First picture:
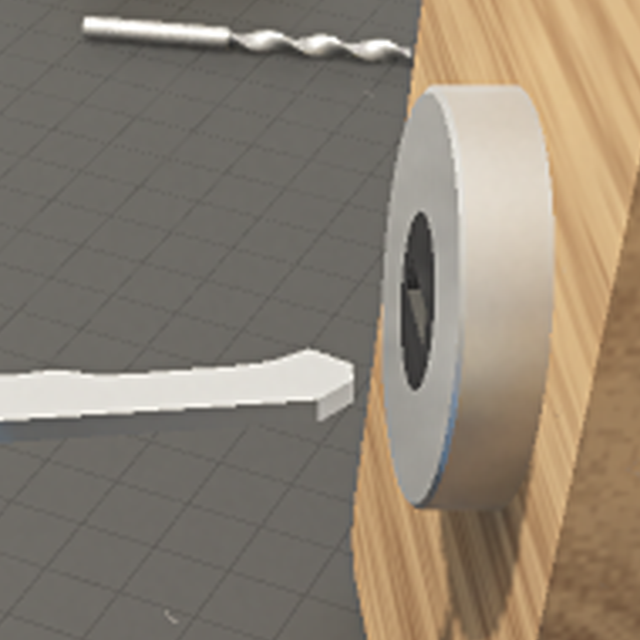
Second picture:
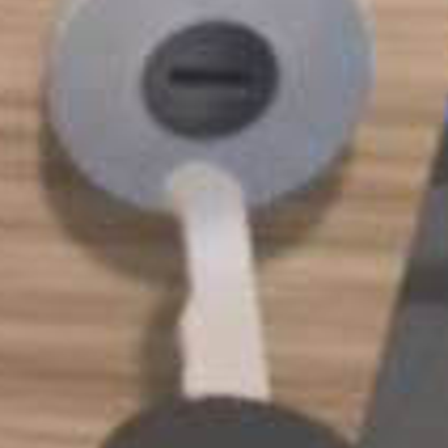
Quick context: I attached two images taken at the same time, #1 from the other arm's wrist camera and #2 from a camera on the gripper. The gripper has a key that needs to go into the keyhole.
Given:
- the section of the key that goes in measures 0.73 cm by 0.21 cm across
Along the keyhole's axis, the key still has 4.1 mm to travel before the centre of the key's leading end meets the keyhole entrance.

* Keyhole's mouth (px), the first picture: (417, 301)
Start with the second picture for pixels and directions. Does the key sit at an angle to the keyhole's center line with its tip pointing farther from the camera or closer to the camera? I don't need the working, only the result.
Closer
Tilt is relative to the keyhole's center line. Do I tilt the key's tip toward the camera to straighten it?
No.
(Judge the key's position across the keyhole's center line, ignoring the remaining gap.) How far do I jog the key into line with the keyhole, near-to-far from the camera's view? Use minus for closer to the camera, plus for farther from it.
-7.0 mm
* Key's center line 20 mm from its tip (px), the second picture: (213, 307)
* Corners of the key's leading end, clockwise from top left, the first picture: (351, 363), (353, 378), (353, 401), (350, 386)
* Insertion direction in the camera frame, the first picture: [1.00, 0.00, 0.00]
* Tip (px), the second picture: (198, 170)
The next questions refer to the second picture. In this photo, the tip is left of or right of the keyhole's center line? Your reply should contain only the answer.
Left
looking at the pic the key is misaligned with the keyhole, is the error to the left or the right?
to the left
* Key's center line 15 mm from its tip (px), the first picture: (159, 395)
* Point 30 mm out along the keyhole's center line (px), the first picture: (19, 302)
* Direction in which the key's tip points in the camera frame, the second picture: [0.06, -0.69, 0.72]
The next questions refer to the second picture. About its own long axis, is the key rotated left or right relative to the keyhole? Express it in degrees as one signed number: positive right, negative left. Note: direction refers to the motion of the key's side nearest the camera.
-2
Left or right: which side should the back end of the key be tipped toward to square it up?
Right
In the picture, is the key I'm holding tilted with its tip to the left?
No
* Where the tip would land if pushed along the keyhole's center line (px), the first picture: (404, 382)
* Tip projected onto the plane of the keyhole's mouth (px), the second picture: (193, 148)
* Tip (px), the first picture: (352, 382)
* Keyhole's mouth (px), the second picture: (209, 81)
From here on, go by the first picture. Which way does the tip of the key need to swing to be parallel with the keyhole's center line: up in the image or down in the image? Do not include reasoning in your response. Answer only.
Down
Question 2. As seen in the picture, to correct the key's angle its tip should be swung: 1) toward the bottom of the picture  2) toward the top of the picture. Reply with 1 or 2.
1
